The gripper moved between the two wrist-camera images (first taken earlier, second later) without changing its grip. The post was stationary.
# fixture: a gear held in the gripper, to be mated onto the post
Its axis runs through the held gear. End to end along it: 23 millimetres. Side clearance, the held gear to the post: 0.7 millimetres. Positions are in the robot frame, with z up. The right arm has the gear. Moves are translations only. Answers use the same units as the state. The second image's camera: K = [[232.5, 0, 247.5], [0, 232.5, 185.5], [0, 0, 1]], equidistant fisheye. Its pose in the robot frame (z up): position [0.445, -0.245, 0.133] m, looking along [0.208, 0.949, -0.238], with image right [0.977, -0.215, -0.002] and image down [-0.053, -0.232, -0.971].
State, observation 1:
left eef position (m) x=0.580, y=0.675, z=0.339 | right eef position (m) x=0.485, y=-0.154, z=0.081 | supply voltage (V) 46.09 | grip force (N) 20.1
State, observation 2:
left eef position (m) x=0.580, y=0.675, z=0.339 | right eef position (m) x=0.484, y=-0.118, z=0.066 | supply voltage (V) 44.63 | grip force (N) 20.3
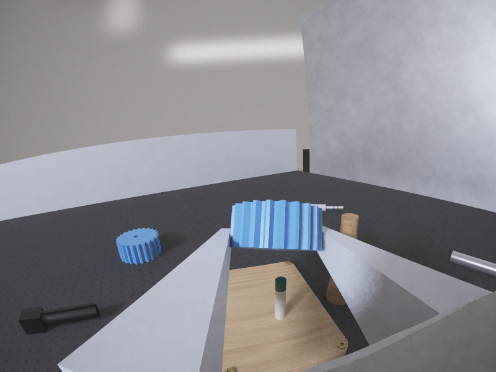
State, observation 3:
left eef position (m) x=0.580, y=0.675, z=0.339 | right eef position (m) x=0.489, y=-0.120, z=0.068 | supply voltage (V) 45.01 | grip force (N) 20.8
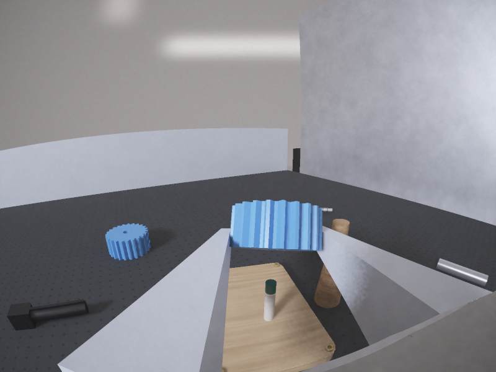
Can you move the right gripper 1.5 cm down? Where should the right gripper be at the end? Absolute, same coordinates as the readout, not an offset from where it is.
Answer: x=0.489, y=-0.120, z=0.053

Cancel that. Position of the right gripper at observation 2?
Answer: x=0.484, y=-0.118, z=0.066

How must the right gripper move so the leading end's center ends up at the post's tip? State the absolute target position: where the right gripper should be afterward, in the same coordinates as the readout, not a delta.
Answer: x=0.488, y=-0.117, z=0.042
